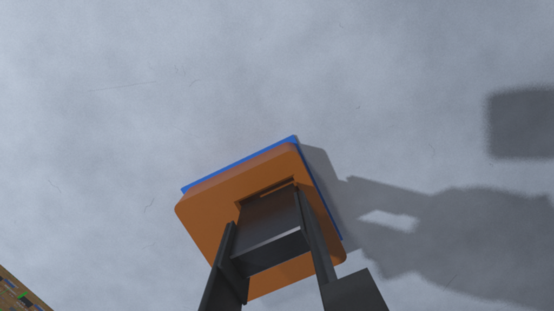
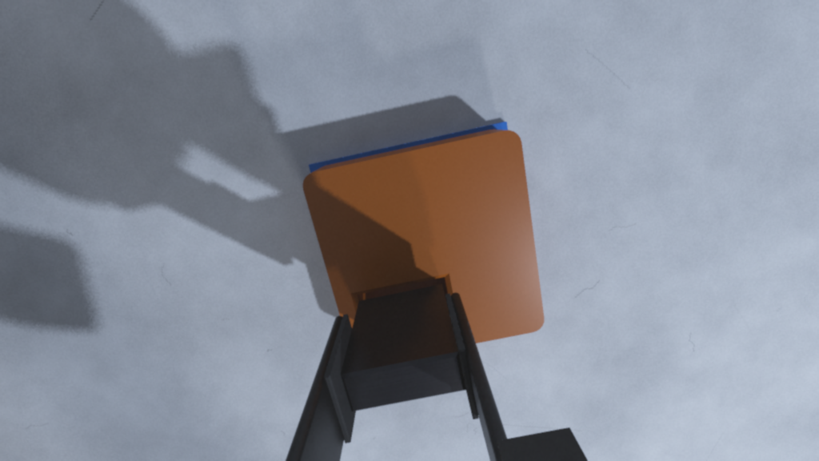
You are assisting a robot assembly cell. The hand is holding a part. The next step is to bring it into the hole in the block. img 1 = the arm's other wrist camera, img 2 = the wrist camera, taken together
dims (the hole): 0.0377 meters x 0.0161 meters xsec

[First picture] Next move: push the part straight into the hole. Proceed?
Yes. It's lined up and straight, so slide it straight in.
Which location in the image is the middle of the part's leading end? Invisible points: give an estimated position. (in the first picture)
[271, 202]
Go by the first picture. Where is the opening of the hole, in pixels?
[271, 201]
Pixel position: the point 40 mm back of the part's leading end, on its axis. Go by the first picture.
[271, 241]
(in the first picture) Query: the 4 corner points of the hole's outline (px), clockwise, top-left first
[237, 203], [293, 177], [304, 199], [250, 224]
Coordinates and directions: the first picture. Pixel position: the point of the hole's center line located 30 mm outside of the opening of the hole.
[270, 227]
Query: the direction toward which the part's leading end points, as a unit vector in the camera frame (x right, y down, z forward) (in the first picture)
[-0.02, -0.27, 0.96]
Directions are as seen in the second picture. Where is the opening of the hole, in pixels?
[404, 305]
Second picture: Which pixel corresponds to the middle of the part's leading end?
[403, 305]
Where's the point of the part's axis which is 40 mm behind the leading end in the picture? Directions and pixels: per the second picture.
[403, 364]
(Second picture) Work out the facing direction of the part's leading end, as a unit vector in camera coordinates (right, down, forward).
[-0.02, -0.27, 0.96]
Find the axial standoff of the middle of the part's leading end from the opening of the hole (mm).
1.4 mm
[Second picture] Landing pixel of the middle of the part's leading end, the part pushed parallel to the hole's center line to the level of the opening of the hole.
[403, 304]
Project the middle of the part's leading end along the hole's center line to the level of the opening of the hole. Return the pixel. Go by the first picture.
[271, 201]
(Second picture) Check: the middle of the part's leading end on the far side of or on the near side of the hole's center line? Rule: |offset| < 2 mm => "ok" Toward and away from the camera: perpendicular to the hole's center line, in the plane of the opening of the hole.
ok
